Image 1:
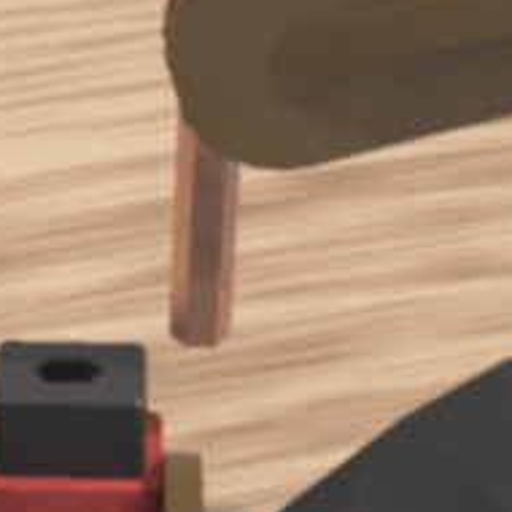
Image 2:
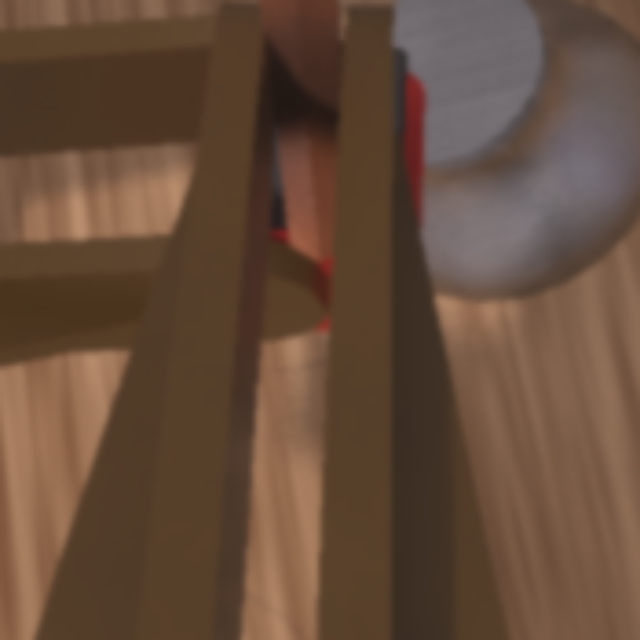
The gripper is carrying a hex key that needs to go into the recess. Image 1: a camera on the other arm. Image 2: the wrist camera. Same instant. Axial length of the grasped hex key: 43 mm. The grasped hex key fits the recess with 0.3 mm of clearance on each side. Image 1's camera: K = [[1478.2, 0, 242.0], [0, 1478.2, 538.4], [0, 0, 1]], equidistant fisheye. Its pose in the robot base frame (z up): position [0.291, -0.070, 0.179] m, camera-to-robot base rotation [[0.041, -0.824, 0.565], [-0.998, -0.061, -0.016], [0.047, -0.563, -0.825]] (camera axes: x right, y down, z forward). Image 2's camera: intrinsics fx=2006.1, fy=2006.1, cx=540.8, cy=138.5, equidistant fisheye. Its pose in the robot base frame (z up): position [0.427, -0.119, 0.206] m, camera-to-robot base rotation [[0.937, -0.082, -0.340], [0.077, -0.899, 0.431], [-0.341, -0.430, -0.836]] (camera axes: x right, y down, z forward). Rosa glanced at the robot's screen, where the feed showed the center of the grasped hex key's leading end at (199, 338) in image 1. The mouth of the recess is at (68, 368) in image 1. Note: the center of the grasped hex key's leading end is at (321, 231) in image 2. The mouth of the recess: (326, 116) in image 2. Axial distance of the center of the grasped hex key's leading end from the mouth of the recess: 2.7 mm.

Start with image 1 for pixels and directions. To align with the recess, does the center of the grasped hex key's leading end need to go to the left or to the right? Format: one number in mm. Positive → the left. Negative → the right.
+9.9

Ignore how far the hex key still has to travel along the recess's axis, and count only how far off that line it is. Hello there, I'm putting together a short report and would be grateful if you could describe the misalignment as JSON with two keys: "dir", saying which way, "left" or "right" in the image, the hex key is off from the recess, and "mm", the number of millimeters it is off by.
{"dir": "right", "mm": 9.9}

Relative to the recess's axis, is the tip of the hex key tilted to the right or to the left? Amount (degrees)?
0 degrees

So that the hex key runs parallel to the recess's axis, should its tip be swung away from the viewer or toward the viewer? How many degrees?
toward, 1 degree
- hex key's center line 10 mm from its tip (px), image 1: (205, 215)
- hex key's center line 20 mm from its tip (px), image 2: (309, 99)
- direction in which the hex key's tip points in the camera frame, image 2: [-0.06, 0.43, 0.90]
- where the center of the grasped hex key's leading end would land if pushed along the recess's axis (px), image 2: (322, 246)
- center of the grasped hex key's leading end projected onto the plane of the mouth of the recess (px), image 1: (197, 370)

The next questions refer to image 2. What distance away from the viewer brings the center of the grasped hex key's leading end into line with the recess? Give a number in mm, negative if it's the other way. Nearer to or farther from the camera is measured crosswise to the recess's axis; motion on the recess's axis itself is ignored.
+9.9

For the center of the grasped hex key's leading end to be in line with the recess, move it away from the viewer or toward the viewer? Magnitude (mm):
away, 9.9 mm

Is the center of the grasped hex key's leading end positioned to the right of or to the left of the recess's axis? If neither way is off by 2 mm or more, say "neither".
neither

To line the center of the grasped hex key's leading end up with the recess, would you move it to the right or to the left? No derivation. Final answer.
right
